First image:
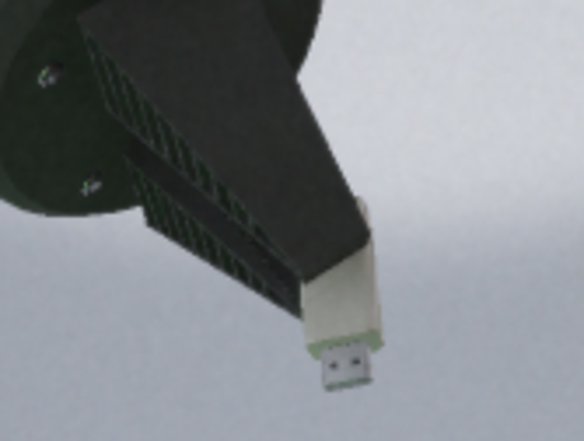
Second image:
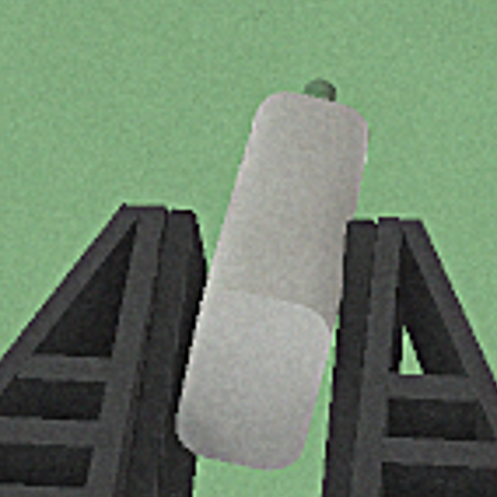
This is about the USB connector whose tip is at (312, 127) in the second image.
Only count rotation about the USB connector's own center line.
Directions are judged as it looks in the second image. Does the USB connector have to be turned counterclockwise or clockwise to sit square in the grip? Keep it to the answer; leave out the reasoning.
counterclockwise
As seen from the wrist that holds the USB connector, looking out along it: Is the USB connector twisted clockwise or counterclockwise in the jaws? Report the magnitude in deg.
clockwise, 12°
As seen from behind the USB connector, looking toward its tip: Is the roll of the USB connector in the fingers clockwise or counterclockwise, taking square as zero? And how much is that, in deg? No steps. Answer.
clockwise, 12°
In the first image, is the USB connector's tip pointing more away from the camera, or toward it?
toward
